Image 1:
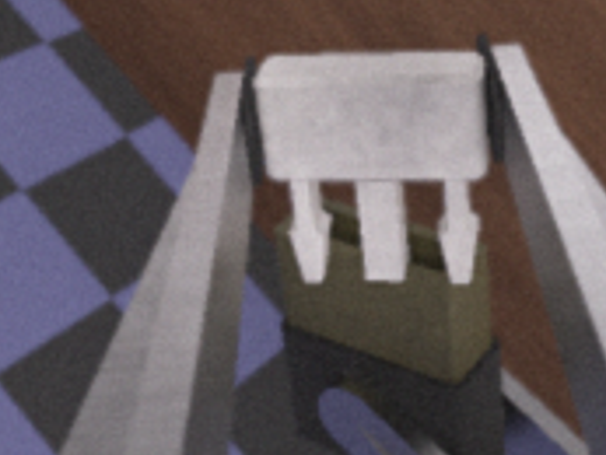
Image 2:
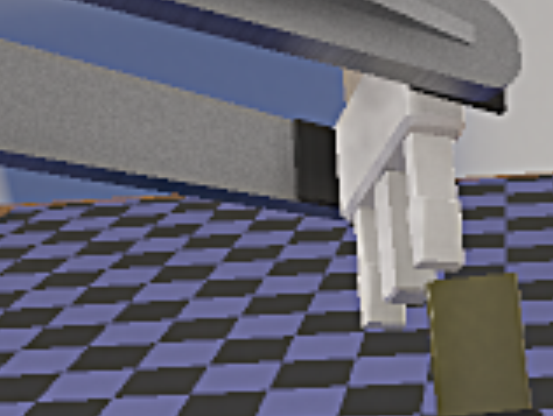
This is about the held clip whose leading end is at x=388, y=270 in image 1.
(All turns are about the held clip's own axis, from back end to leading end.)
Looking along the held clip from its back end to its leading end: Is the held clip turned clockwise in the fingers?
yes
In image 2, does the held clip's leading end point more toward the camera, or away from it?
toward
